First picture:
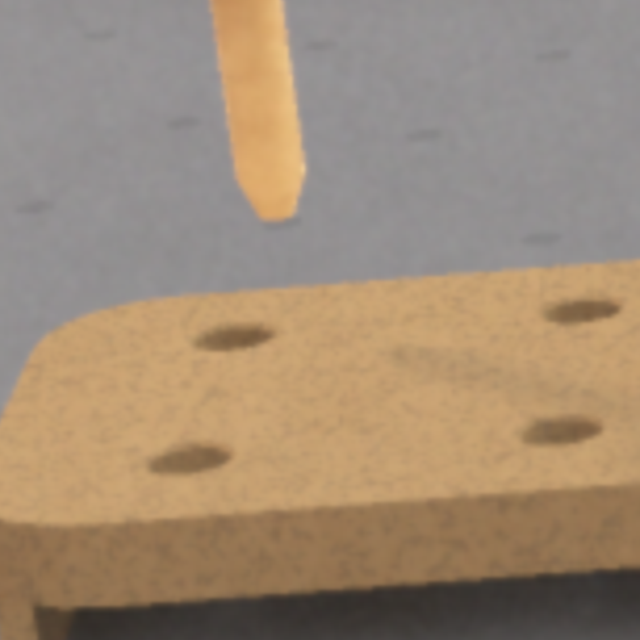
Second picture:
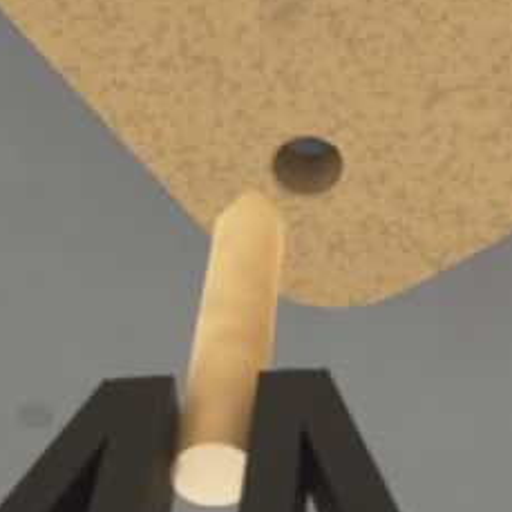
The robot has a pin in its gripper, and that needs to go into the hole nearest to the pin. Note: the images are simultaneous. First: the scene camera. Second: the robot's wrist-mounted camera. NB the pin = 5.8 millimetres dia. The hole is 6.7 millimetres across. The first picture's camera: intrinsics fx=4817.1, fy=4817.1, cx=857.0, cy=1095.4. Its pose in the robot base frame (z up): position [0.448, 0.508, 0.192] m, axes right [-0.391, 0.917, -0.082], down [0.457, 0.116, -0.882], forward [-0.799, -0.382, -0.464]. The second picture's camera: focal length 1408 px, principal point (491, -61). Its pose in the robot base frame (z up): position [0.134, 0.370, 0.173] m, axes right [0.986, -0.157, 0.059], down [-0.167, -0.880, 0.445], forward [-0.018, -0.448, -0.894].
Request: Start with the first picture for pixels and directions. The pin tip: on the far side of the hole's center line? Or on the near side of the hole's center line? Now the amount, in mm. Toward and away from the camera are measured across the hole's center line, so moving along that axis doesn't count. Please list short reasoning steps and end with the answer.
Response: The first picture: tip at (276, 214), hole at (233, 336)
The second picture: tip at (254, 205), hole at (307, 168)
Let g be the gap along the axis, d the offset away from the first picture's camera, and s the offset to the right in the first picture
s ≈ 5.1 mm
In the first picture it looks 9.6 mm out along the axis: 0.95 g + 0.31 d = 9.6
In the second picture it looks -4.3 mm across the axis (right is positive): -0.66 d - 0.75 s = -4.3
Solving: g = 9.9 mm, d = 0.7 mm
So: 0.7 mm to the far side

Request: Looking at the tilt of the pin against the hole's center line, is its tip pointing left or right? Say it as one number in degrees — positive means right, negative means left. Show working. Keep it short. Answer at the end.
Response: Tip at (276, 214)
10 mm back along its center line: (260, 99)
If it were straight, that would be at (260, 99)
The difference has a component of 0.0 px left
At about 11.99 px/mm, that's 0.0 / 11.99 = 0.0 mm
Its back end leans asin(0.0 / 10) = 0° that way
So: 0
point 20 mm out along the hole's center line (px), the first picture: (199, 107)
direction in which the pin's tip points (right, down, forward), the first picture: [0.08, 0.88, 0.46]
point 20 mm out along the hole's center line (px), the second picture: (293, 312)
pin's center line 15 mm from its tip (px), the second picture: (236, 323)
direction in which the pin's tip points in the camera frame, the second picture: [-0.06, -0.44, 0.89]
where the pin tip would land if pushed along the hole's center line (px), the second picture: (263, 140)
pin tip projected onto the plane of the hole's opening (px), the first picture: (292, 326)

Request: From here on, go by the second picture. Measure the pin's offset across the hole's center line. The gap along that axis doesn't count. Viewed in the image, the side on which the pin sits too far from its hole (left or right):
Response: Left

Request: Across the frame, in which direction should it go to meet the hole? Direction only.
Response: right
